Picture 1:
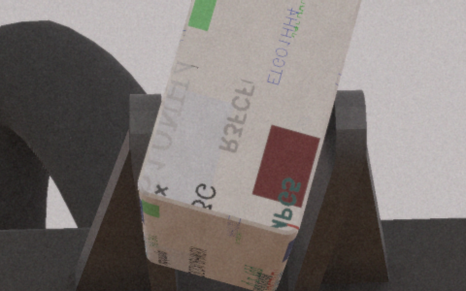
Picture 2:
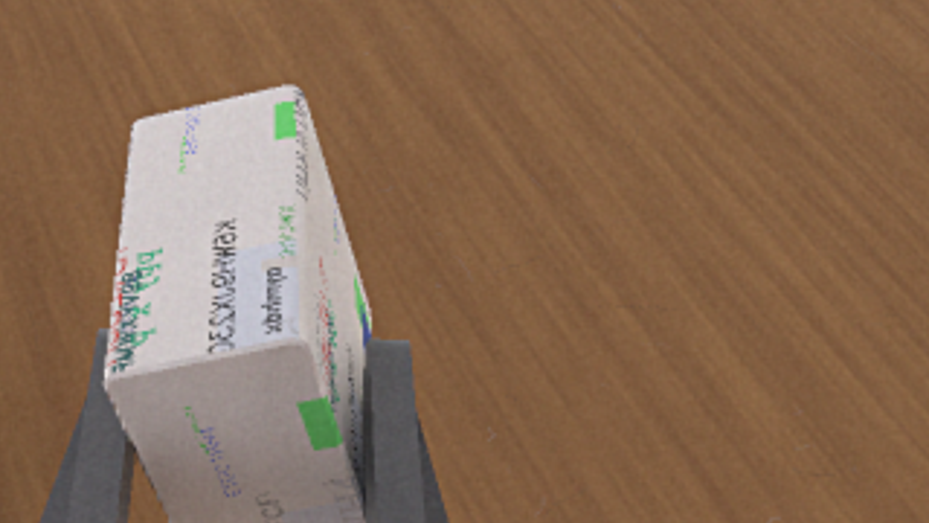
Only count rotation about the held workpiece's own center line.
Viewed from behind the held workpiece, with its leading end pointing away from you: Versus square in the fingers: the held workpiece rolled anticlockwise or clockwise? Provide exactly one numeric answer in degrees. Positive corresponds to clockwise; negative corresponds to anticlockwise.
-17

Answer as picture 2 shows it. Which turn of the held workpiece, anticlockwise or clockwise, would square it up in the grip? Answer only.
clockwise

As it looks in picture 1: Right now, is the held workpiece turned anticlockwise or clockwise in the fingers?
clockwise
